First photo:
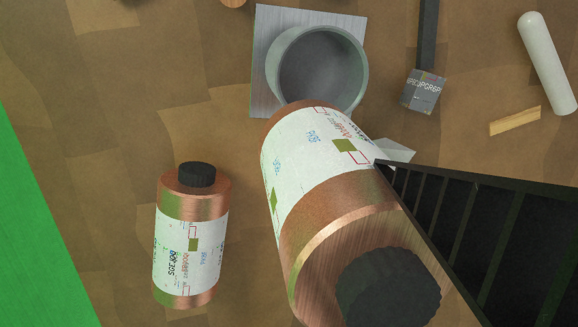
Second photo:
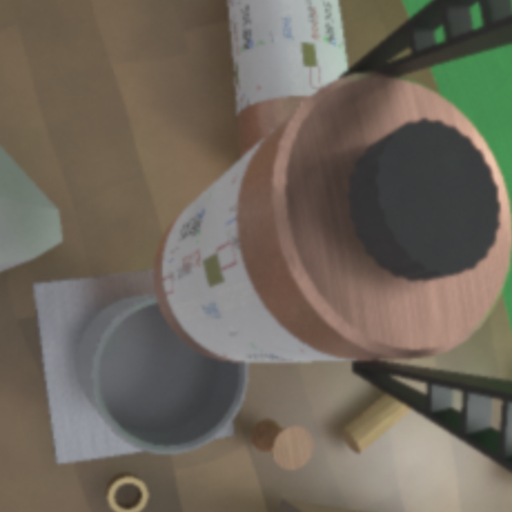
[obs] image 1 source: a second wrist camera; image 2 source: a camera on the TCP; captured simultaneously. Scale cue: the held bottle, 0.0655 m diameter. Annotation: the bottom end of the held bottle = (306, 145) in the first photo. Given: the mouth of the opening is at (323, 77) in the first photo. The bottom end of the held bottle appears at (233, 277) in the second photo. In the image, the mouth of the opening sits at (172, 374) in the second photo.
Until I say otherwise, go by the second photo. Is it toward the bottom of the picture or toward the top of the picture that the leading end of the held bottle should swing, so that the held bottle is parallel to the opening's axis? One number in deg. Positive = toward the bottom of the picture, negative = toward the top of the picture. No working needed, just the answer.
-4
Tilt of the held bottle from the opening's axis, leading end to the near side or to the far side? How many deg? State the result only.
1 deg to the far side
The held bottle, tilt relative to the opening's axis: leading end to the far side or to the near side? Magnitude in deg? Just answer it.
1 deg to the far side
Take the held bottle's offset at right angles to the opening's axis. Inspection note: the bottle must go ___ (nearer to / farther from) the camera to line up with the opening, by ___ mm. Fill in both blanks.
Nearer to, 8.5 mm
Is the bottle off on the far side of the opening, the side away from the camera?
Yes
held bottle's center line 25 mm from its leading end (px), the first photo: (315, 162)
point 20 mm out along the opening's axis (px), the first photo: (330, 81)
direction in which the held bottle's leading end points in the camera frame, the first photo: [-0.18, -0.44, 0.88]
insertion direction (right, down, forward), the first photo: [-0.19, -0.37, 0.91]
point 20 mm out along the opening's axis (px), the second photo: (183, 379)
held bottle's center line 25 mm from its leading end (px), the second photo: (256, 269)
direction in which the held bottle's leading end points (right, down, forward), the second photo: [-0.16, 0.13, 0.98]
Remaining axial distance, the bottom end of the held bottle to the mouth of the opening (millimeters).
Can't tell exactly from this far: probably 32 to 63 mm. A closer look would help.
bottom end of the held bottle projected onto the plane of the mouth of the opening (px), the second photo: (201, 282)
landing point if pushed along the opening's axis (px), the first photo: (293, 127)
